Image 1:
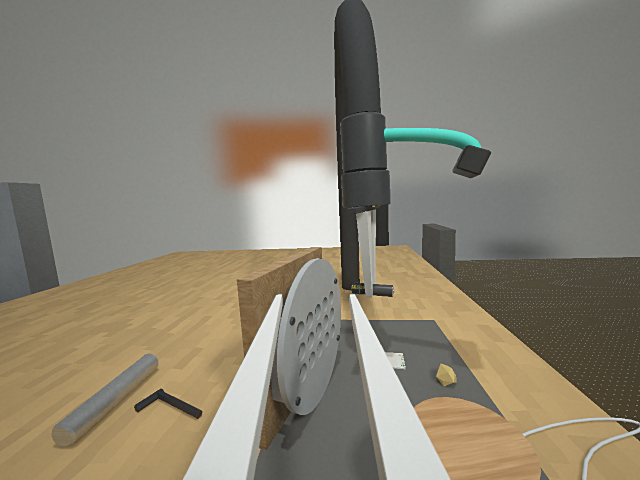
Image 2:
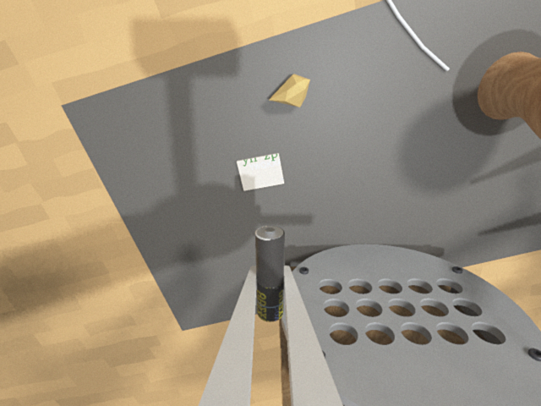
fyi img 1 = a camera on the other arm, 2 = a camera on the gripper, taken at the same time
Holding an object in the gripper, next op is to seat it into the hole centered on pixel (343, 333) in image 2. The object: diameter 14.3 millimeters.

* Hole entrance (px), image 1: (331, 297)
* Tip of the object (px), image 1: (352, 288)
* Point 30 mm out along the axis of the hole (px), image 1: (356, 300)
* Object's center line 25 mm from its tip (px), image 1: (372, 289)
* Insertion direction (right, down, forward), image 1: [-0.92, -0.01, 0.39]
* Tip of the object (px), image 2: (270, 312)
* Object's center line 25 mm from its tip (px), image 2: (270, 274)
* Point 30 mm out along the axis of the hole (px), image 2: (348, 290)
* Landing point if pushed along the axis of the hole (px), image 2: (270, 333)
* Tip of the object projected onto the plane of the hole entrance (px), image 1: (341, 287)
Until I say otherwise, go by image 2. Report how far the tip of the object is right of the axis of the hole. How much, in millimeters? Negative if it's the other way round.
-41
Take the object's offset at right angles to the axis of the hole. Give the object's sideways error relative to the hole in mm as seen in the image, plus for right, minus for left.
-41 mm
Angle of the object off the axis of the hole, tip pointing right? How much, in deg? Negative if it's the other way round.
0
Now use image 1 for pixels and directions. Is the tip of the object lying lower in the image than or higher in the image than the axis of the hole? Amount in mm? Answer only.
14 mm higher
